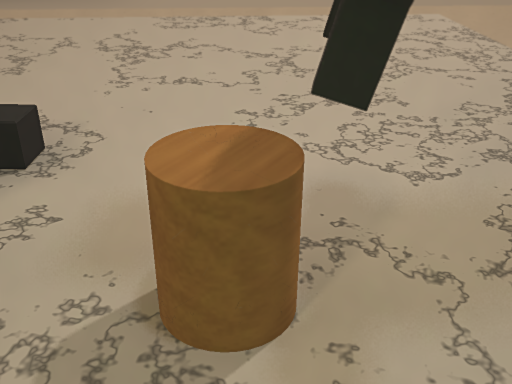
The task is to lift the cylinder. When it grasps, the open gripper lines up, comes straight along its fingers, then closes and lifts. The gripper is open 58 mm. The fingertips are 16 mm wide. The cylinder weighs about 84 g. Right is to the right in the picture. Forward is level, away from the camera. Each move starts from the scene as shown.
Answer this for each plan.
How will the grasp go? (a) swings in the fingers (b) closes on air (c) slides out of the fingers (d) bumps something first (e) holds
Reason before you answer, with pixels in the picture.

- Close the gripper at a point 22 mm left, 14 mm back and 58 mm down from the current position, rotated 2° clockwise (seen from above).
Open fingertips: (256, 285) and (281, 196)
Their height above the table: 33 mm
Way in: clear.
The fingers overlap it by 32 mm from their tips.
Width at the pads: 49 mm
Once gripped, the pads press on it about 20° from head-on.
Weight: about 84 g
Center of mass: (226, 233)
The pads can hold that.
Answer: e

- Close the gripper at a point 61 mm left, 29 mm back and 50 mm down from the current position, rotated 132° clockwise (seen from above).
Open fingertips: (112, 203) and (202, 281)
Their height above the table: 42 mm
Way in: clear.
The fingers overlap it by 18 mm from their tips.
They meet a corner or a slope.
That's too steep for friction to hold.
Answer: c

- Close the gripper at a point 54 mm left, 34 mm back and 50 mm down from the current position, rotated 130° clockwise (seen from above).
Open fingertips: (126, 212) and (230, 291)
Their height above the table: 41 mm
Way in: clear.
The fingers overlap it by 21 mm from their tips.
They meet a corner or a slope.
That's too steep for friction to hold.
Answer: c

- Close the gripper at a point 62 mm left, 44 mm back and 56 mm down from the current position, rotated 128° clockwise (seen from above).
Open fingertips: (95, 242) and (201, 330)
Their height above the table: 36 mm
Way in: clear.
Between the pads: nothing. They close 6 mm to the side of it.
Answer: b

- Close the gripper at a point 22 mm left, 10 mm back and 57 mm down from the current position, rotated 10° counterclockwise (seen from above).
Open fingertips: (267, 189) and (273, 276)
Their height above the table: 34 mm
Way in: clear.
The fingers overlap it by 31 mm from their tips.
Width at the pads: 49 mm
Once gripped, the pads press on it about 20° from head-on.
Weight: about 84 g
Center of mass: (226, 233)
The pads can hold that.
Answer: e

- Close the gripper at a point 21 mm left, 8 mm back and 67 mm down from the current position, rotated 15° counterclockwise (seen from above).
Open fingertips: (264, 207) and (285, 296)
Their height above the table: 24 mm
Way in: clear.
The fingers overlap it by 40 mm from their tips.
Width at the pads: 48 mm
Once gripped, the pads press on it about 25° from head-on.
Weight: about 84 g
Center of mass: (226, 233)
The pads can hold that.
Answer: e
